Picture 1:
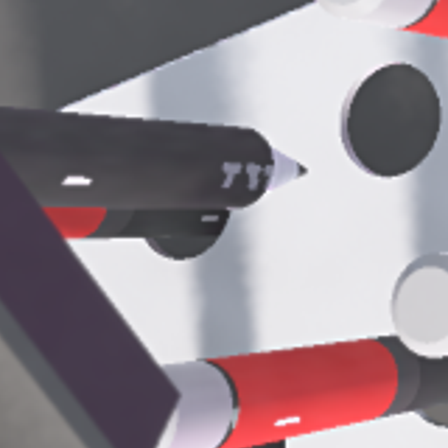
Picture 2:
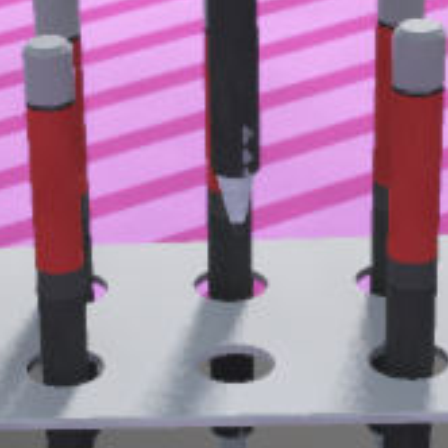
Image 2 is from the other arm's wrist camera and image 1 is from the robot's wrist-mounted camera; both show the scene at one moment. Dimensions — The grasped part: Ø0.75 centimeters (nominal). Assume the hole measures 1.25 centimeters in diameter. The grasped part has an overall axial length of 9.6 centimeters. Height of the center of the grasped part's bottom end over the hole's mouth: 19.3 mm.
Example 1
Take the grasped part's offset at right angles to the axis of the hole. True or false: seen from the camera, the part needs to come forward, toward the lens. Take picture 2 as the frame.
True

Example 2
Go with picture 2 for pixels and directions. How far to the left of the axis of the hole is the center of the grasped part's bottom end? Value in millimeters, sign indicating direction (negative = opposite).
-1
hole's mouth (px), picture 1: (389, 119)
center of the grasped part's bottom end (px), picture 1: (304, 171)
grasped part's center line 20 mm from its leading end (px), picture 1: (188, 165)
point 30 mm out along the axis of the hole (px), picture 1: (237, 105)
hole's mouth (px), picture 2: (235, 363)
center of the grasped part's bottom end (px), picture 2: (237, 236)
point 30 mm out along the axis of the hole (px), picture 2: (233, 191)
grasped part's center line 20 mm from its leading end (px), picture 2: (234, 119)
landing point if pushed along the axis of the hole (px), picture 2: (238, 344)
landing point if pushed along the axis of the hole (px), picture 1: (397, 174)
